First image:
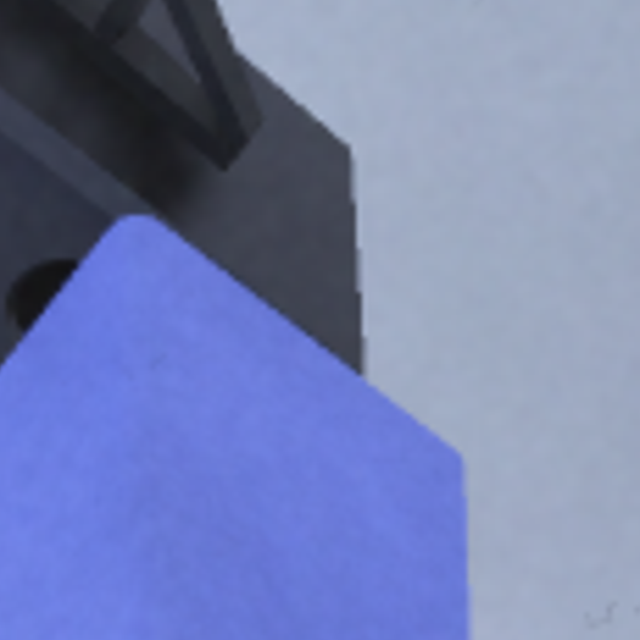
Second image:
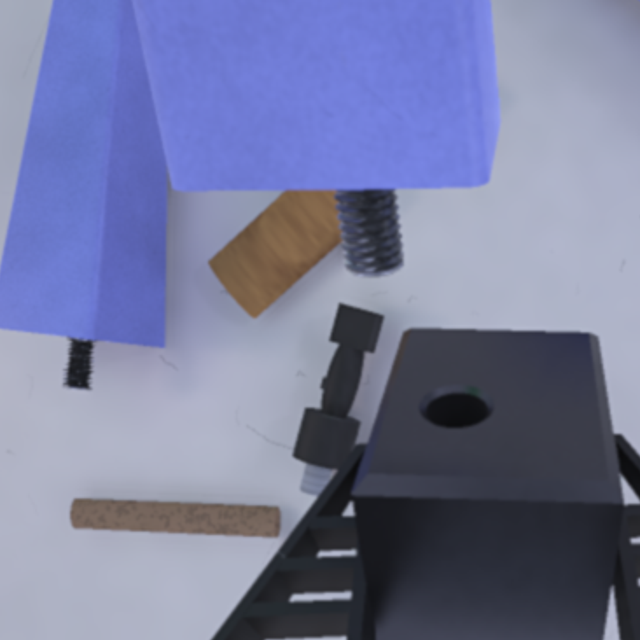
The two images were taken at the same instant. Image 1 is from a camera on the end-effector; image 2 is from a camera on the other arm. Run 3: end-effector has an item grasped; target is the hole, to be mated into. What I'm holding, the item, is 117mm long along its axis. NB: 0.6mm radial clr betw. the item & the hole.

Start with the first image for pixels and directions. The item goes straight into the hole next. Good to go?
No. Swing the item's rear end 2° left, pivoting on its tip. Shift the item 9 mm left and 7 mm farther from the camera. Then slide it straight in.

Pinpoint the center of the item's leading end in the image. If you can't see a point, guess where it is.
(170, 388)

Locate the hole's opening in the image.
(66, 318)

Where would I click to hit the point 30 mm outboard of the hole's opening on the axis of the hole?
(50, 526)

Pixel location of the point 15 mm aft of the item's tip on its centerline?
(174, 498)

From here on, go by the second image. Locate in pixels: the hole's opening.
(456, 405)

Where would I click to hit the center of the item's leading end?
(375, 266)

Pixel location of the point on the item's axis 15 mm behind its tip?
(359, 149)

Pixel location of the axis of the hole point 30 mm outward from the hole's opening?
(448, 201)

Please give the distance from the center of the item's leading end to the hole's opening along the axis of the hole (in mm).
20

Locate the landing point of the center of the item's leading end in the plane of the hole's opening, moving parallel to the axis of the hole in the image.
(388, 388)

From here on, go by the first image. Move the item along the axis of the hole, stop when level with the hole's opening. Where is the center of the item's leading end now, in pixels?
(174, 256)

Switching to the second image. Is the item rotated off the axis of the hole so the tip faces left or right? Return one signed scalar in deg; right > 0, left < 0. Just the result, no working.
2

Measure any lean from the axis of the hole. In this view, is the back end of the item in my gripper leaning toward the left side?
Yes

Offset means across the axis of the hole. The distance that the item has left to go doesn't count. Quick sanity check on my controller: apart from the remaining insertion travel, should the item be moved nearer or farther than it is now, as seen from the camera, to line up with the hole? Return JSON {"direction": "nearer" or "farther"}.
{"direction": "nearer"}
